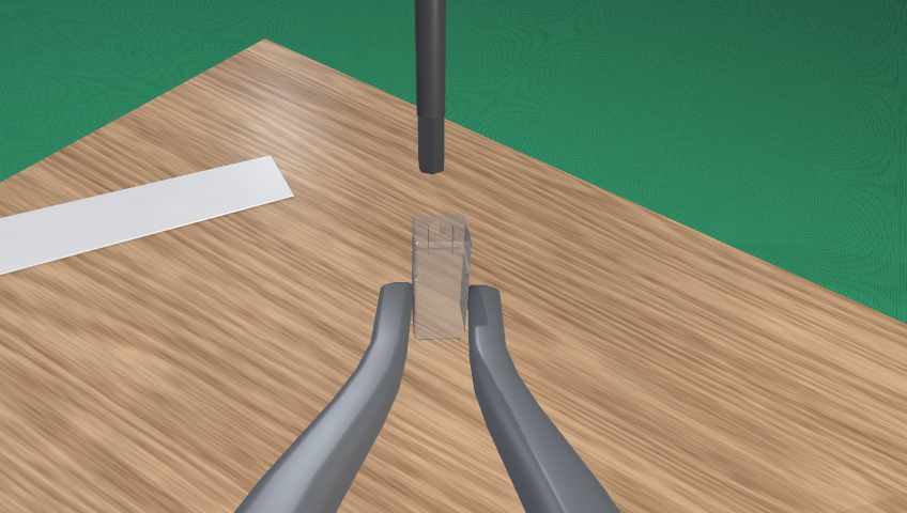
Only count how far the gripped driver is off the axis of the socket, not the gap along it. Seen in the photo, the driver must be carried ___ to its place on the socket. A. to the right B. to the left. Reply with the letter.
A
